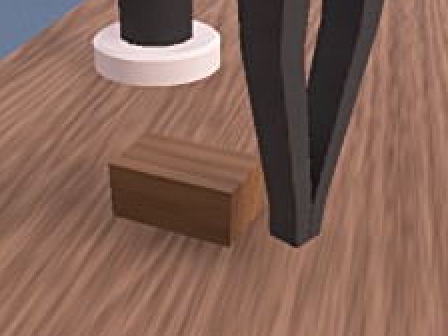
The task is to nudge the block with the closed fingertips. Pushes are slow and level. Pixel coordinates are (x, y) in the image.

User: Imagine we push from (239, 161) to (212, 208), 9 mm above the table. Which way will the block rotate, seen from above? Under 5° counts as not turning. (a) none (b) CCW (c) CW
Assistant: c
